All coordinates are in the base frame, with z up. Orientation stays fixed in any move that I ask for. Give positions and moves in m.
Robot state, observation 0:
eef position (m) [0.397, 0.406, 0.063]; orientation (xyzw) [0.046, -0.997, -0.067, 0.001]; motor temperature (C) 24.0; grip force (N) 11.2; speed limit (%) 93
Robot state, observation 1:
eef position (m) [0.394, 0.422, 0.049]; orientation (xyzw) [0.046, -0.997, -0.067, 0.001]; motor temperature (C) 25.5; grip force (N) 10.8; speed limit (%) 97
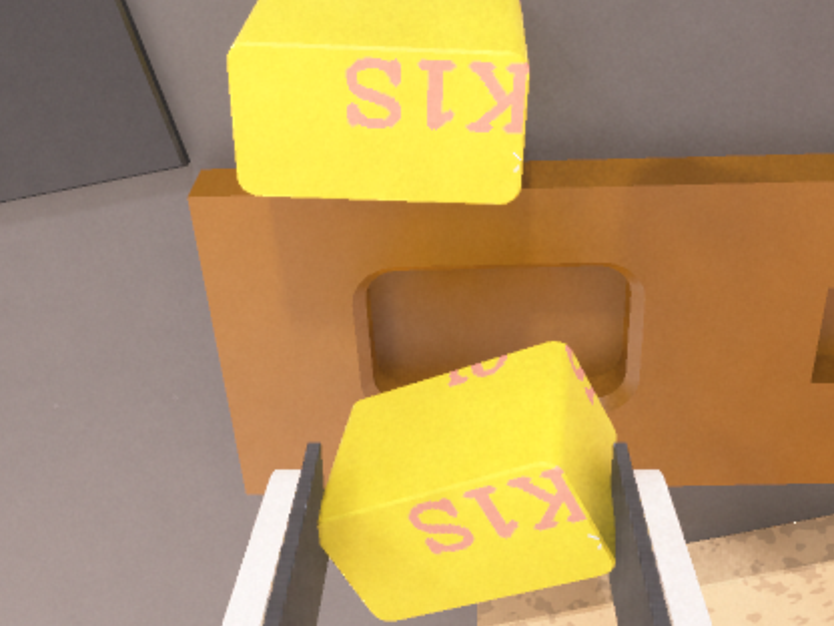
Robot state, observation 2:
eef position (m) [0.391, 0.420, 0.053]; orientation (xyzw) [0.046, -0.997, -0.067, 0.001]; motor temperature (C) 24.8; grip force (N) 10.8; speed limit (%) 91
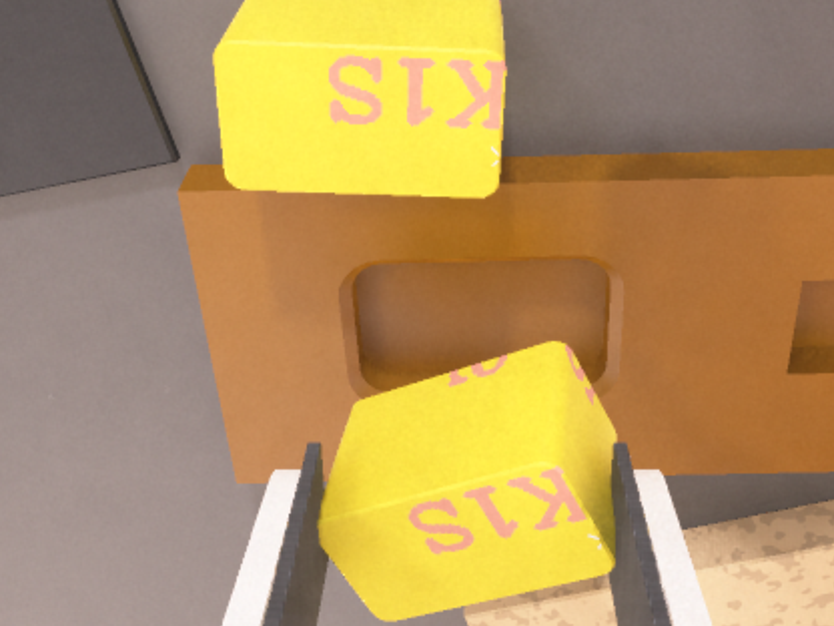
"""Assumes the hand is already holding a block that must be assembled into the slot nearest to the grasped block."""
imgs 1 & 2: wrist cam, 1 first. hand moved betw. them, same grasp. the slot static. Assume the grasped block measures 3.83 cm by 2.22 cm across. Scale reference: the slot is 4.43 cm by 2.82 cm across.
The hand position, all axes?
[0.391, 0.420, 0.053]
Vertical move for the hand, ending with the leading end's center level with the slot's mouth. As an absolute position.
[0.391, 0.420, 0.035]
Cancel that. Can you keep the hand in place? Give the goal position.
[0.391, 0.420, 0.053]
